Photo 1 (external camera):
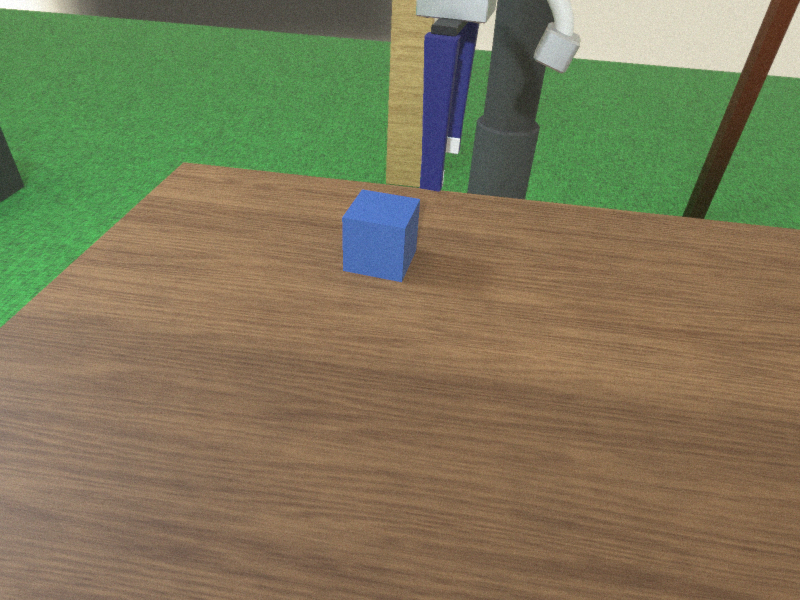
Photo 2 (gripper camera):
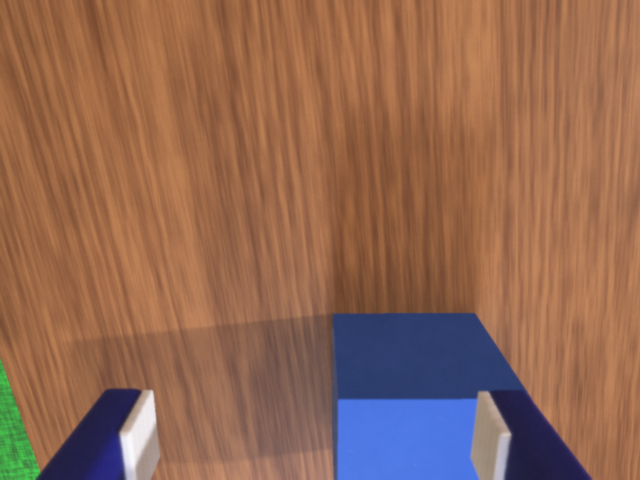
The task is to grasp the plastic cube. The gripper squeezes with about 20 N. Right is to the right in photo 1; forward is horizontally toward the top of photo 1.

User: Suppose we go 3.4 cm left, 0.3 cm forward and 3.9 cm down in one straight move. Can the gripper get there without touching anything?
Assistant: No.
